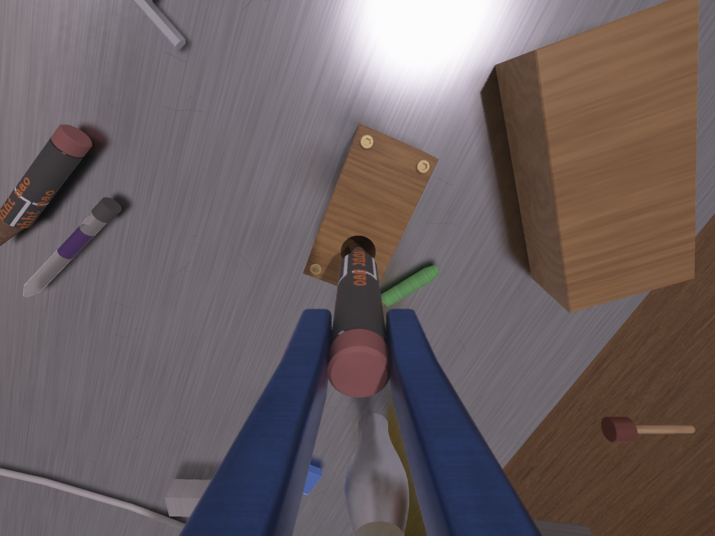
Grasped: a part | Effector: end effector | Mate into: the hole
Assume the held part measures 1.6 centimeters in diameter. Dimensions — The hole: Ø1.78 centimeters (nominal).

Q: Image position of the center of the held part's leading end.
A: (358, 246)
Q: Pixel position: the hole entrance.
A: (358, 252)
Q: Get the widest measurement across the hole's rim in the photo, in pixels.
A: 35
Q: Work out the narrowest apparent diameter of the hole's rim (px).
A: 33
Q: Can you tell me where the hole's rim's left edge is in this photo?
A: (340, 252)
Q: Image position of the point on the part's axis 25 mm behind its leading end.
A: (358, 265)
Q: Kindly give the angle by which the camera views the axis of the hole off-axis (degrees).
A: 20.1
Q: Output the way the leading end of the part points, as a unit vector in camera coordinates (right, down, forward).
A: [0.00, -0.38, 0.92]
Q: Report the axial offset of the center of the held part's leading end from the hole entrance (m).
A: 0.0026
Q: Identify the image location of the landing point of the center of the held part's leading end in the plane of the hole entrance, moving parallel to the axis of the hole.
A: (358, 244)
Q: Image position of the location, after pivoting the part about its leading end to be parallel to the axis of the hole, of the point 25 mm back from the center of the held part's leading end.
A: (358, 265)
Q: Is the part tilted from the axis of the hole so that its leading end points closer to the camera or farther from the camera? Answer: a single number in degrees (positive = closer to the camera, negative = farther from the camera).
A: 0.0
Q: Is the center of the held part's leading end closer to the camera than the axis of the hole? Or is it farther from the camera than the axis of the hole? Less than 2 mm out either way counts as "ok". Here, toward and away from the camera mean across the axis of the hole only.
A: Closer
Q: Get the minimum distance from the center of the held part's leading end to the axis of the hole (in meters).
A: 0.0040
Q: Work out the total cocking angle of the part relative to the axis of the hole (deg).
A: 0.0
